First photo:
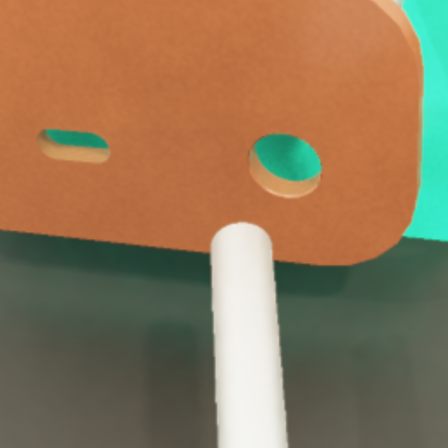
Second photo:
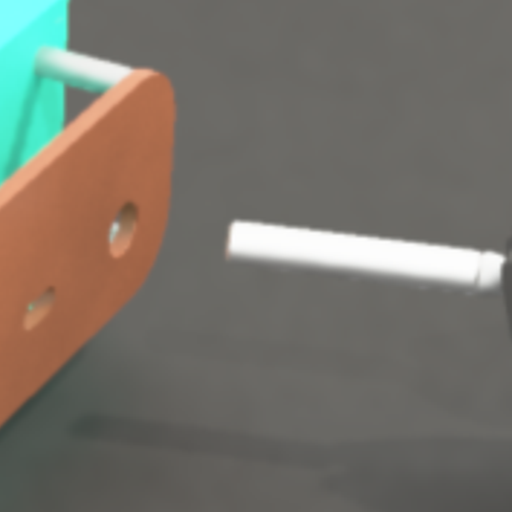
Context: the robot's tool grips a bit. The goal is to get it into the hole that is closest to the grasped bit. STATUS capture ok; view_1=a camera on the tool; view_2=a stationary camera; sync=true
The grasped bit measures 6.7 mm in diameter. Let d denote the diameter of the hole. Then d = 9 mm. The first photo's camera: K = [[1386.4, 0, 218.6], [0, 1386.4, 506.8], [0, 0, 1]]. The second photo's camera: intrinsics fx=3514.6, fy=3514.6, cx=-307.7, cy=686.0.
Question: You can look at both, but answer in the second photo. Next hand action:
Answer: Swing the bit's rear end 9° down in the image and 15° closer to the camera, pivoting on its leading end. Shift the bit 2.6 mm down in the image and 2.0 mm farther from the camera. Then guide it straight in.
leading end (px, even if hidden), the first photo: (240, 243)
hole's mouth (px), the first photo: (284, 166)
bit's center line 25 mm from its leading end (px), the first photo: (250, 406)
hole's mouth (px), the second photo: (123, 228)
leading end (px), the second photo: (228, 242)
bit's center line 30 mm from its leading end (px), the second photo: (422, 266)
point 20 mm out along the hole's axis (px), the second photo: (237, 262)
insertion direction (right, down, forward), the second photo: [-0.83, -0.32, 0.45]
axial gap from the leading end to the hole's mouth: 18.5 mm
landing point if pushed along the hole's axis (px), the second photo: (123, 212)
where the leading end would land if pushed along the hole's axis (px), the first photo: (281, 143)

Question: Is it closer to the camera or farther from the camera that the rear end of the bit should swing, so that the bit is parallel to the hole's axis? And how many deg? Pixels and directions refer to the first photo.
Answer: farther, 6°

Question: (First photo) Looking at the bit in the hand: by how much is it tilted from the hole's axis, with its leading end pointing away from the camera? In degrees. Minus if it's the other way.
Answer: 6
